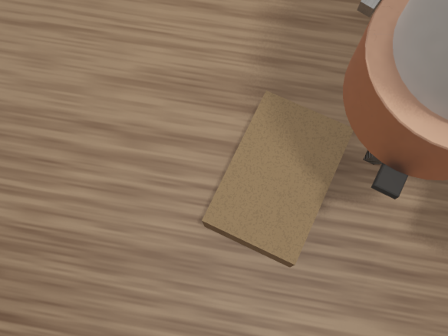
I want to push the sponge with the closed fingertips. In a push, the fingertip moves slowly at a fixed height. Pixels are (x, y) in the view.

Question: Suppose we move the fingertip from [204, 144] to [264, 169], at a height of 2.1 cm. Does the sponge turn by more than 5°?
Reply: No
